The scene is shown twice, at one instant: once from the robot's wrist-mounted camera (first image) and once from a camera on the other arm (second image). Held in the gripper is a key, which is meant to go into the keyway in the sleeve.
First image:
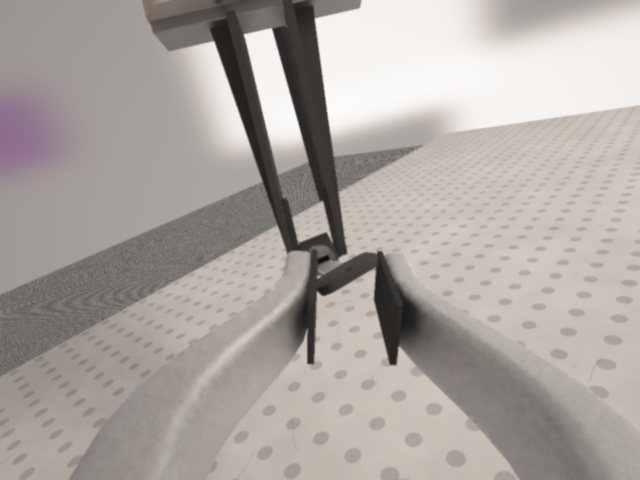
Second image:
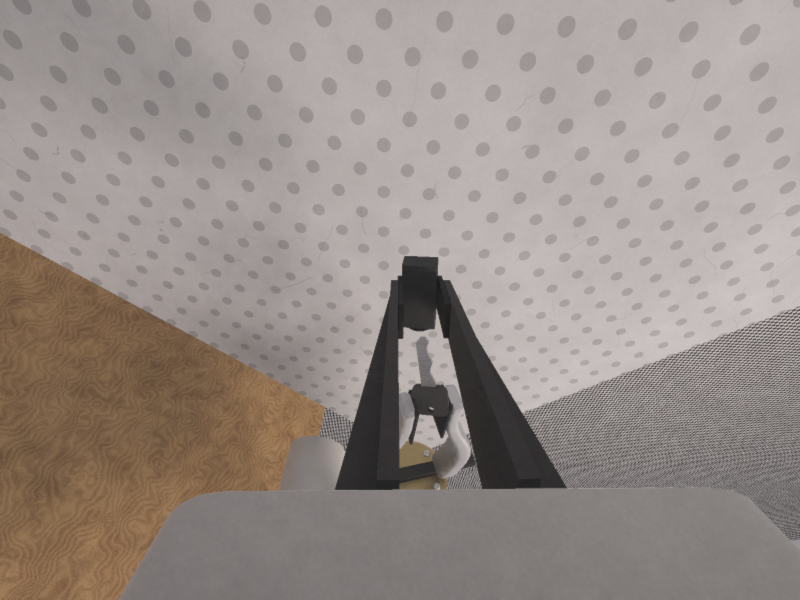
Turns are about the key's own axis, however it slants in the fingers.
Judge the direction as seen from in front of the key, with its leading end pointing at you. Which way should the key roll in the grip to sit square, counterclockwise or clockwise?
counterclockwise

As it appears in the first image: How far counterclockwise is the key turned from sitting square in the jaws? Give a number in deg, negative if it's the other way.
31
